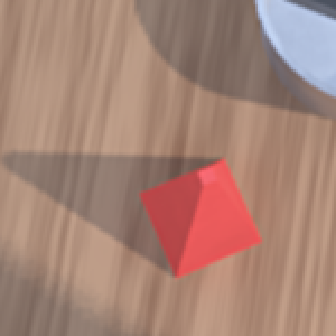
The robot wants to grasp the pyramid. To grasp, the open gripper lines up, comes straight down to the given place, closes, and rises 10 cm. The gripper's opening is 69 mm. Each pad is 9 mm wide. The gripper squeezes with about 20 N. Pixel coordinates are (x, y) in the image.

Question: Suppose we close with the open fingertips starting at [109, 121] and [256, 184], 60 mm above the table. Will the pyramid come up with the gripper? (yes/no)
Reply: no
